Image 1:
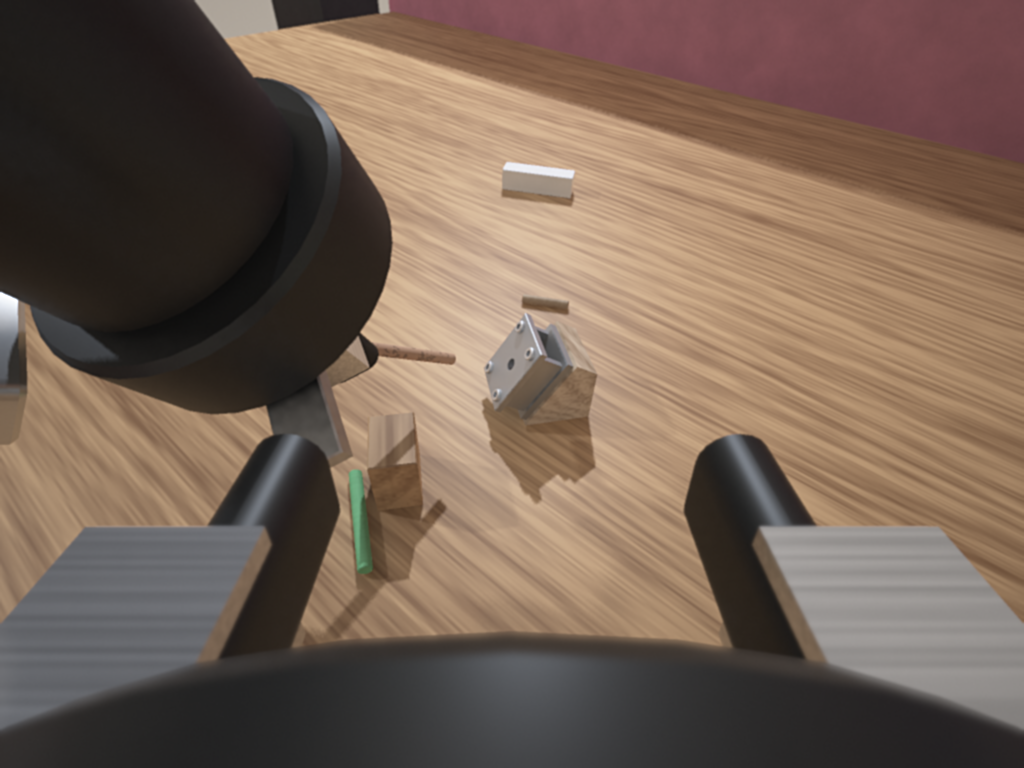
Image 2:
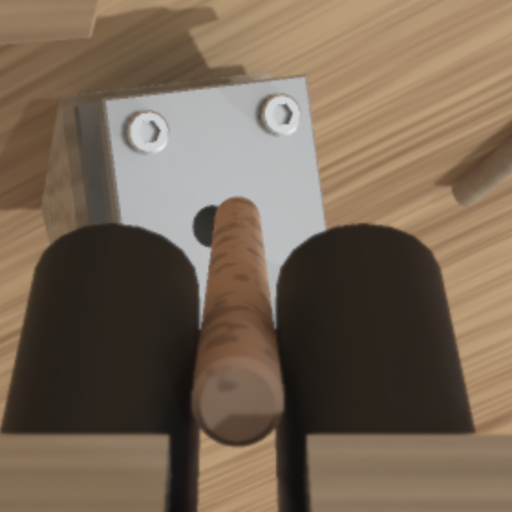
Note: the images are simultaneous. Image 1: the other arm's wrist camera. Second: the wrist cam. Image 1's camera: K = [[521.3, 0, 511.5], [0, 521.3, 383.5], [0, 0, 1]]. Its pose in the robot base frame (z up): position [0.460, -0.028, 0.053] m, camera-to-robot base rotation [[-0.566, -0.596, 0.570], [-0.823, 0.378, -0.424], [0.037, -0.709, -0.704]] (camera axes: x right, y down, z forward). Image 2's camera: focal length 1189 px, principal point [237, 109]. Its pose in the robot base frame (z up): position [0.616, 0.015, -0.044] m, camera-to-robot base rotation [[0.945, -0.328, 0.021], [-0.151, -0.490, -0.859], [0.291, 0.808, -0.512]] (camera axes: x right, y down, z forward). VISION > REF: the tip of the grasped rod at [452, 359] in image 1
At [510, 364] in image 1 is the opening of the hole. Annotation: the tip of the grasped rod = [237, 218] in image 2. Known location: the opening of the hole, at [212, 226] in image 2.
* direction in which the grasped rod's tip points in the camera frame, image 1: [0.64, 0.06, 0.77]
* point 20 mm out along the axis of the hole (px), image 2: [262, 231]
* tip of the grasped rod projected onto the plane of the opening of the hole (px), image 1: [510, 378]
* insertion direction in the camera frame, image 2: [-0.34, 0.06, 0.94]
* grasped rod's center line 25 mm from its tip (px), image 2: [237, 257]
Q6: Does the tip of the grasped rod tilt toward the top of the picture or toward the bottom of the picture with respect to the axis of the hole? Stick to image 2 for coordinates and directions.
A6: up
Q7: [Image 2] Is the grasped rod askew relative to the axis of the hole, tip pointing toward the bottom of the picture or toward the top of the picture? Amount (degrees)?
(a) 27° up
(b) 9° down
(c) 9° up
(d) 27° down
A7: c
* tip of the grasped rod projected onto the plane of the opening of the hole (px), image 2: [161, 212]
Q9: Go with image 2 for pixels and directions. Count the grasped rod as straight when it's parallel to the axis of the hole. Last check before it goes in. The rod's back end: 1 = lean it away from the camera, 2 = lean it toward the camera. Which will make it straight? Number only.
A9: 1
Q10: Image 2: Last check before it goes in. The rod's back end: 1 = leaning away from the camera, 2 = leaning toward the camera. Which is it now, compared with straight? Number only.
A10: 2
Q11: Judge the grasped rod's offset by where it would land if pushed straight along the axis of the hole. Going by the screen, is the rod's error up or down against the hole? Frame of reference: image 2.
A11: The error is up on the screen.
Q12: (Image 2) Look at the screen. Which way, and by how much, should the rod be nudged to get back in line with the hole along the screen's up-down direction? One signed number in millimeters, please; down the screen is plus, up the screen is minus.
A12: +1 mm
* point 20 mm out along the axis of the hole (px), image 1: [476, 351]
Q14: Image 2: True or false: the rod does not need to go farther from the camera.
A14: False
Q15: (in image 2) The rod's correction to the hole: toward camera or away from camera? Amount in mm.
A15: Away from camera, 8 mm.
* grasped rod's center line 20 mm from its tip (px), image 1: [417, 354]
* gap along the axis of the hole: 32 mm
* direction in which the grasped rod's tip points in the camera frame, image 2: [0.00, -0.06, 1.00]
